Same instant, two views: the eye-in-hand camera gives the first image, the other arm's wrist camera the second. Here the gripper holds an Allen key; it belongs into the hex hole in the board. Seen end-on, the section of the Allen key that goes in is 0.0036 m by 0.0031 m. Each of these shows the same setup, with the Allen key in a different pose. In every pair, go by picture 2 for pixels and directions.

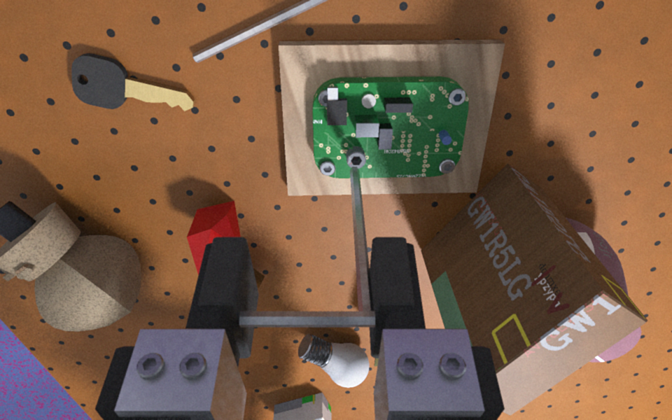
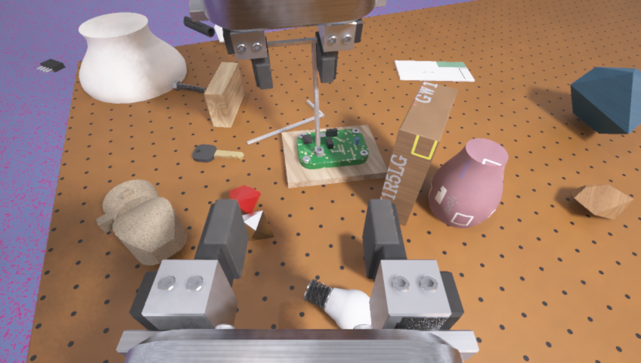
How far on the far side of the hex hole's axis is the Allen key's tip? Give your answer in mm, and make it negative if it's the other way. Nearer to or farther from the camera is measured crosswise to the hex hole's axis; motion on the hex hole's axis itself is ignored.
-1.4

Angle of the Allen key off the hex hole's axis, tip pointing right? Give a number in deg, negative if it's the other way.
2.7

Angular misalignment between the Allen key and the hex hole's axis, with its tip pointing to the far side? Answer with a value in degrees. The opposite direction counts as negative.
-3.3

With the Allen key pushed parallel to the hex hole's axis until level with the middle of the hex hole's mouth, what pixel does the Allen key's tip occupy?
(317,150)

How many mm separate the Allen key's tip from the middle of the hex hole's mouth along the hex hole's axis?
5.4 mm

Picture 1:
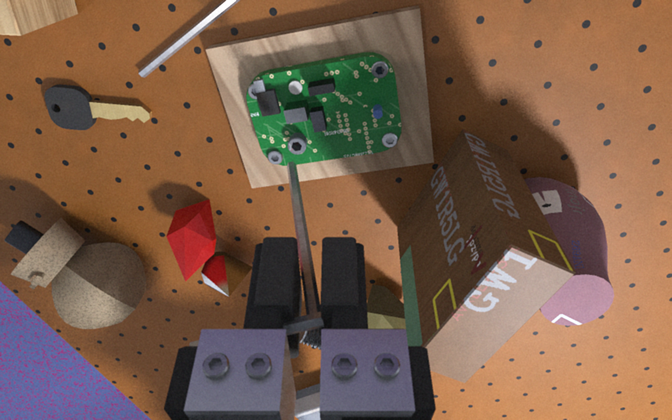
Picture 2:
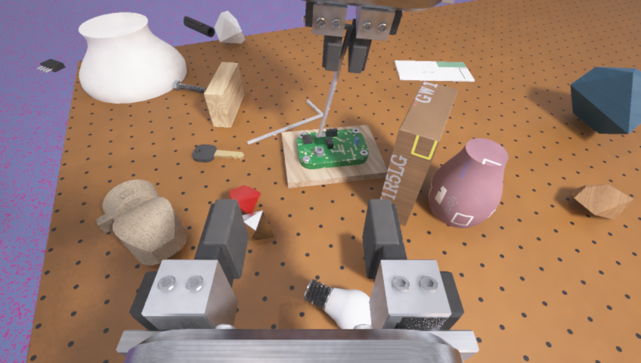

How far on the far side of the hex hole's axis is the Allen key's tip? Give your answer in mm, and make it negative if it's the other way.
-0.3

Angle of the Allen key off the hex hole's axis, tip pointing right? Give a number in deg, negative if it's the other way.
-11.8

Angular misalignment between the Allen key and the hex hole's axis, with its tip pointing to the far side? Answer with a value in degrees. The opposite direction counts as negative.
-1.6

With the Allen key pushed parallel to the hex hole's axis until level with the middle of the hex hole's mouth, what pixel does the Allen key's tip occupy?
(319,149)

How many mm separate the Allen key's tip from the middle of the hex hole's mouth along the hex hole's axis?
15.8 mm

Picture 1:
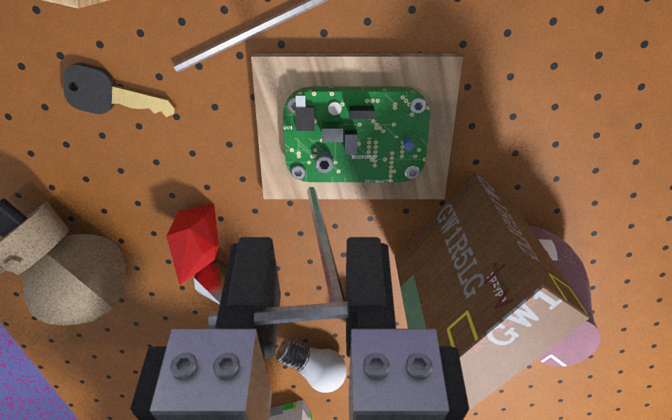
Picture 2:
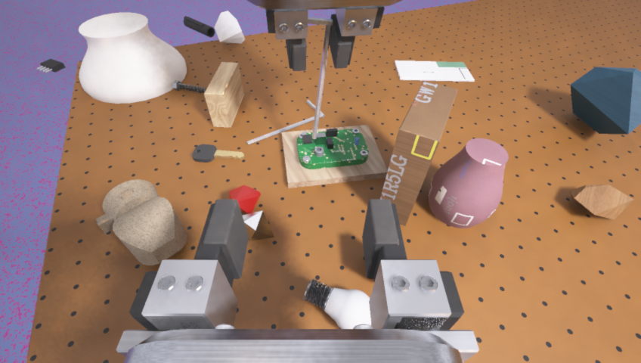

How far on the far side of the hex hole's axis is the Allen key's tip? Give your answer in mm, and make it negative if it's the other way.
-4.6

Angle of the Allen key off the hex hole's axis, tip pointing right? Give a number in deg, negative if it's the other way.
-5.9

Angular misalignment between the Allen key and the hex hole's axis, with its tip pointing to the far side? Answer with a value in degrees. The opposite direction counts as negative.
-9.1

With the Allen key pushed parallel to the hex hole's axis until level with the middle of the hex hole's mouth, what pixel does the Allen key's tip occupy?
(314,153)

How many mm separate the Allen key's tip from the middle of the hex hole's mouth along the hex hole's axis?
15.6 mm

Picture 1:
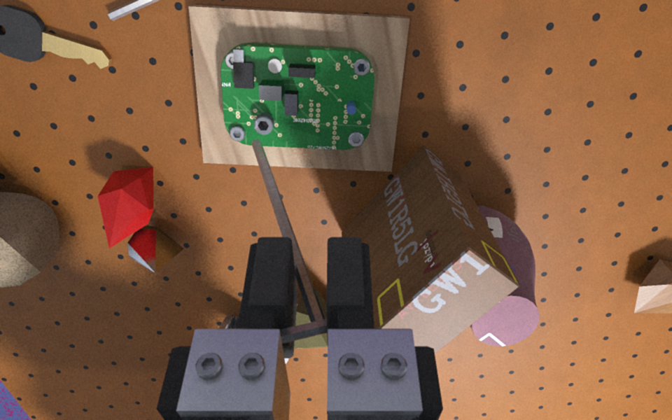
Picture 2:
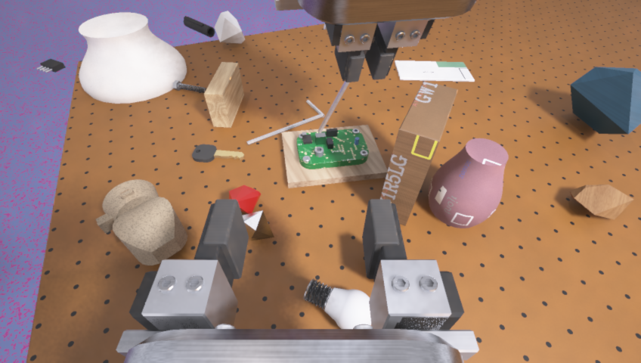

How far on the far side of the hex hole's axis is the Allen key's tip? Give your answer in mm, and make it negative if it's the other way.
0.0

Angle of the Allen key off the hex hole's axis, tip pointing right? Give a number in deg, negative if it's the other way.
-20.0

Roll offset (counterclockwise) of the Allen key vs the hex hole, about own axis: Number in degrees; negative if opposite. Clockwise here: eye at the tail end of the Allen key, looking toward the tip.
1.7

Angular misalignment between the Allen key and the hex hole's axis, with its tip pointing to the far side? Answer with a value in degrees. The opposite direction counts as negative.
7.7

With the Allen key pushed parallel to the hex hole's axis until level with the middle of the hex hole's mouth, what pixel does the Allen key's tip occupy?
(319,149)

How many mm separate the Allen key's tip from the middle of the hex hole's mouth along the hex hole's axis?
18.7 mm

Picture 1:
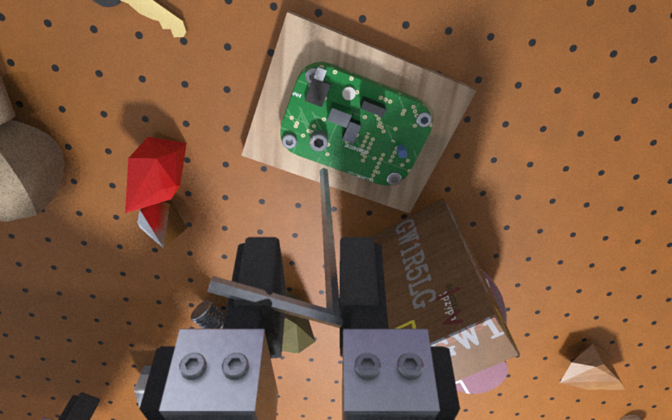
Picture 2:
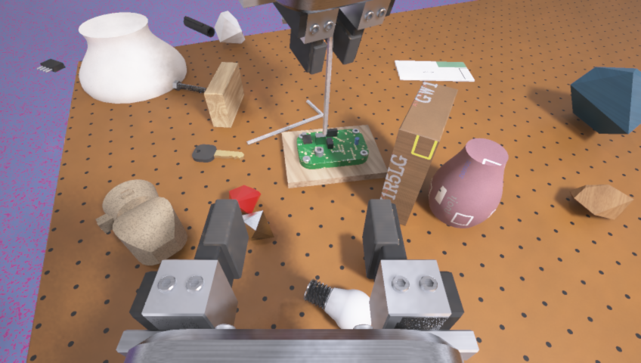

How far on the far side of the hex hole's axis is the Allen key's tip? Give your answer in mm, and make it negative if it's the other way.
-2.4

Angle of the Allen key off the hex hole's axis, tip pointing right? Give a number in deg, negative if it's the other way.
-1.0

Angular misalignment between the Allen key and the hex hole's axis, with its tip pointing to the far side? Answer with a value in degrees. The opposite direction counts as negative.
-2.4

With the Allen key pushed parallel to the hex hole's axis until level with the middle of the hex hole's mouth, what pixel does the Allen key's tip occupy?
(323,151)

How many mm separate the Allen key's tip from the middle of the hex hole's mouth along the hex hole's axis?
18.5 mm

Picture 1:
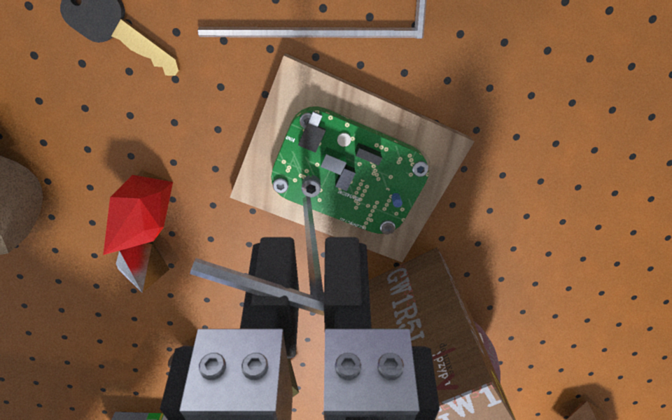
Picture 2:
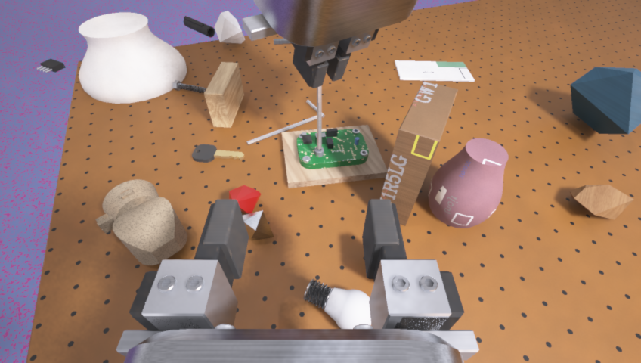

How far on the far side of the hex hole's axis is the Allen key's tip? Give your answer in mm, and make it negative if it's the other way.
-3.3

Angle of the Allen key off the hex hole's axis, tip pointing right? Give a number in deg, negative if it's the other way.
1.5

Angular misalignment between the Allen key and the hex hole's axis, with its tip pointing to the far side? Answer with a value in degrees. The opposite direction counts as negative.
-9.4

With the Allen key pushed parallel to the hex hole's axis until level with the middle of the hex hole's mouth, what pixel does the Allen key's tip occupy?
(319,152)

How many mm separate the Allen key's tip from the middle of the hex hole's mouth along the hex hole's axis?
4.0 mm
